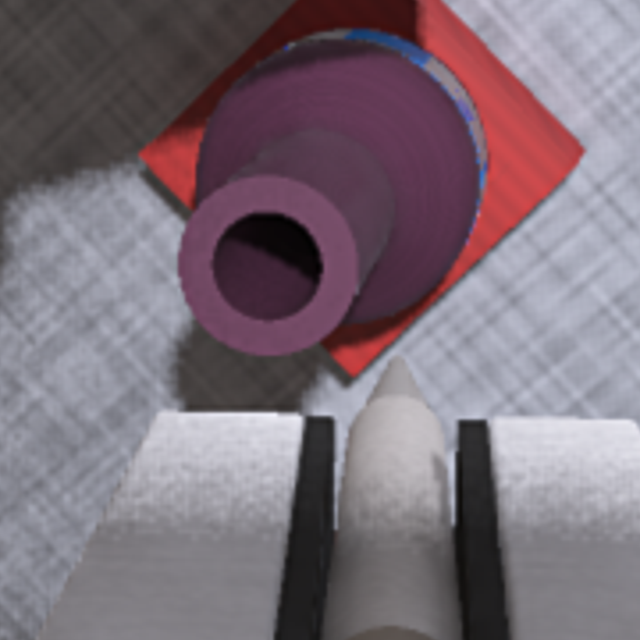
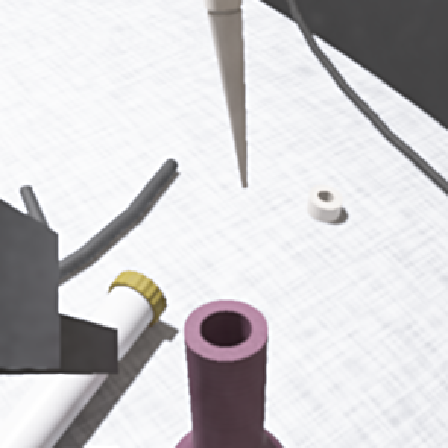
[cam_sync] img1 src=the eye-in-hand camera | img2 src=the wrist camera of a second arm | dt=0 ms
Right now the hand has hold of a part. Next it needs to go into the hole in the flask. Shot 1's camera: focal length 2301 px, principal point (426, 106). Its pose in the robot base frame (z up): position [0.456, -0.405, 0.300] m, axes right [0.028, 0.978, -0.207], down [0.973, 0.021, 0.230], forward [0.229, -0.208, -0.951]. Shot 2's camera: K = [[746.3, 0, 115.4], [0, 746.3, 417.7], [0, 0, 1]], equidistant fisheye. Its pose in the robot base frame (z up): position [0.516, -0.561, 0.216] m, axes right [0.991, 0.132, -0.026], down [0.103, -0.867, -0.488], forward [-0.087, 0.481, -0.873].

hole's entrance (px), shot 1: (267, 266)
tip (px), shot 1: (397, 362)
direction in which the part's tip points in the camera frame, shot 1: [-0.01, -0.04, 1.00]
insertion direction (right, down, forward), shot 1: [0.08, -0.11, 0.99]
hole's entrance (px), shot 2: (225, 328)
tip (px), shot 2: (244, 187)
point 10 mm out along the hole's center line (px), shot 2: (224, 293)
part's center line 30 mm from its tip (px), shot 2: (229, 47)
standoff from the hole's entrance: 2.5 cm
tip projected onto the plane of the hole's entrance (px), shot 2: (246, 280)
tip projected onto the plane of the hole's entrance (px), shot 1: (421, 306)
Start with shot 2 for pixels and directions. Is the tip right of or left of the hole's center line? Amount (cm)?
right, 0.5 cm
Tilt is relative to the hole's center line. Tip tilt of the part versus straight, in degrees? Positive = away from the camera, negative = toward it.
-5°
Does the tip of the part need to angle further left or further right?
Further left
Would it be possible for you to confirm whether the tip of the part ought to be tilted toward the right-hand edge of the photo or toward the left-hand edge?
It ought to be tilted toward the left-hand edge.
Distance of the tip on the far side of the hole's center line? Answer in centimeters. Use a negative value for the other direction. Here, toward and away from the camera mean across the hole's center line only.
1.5
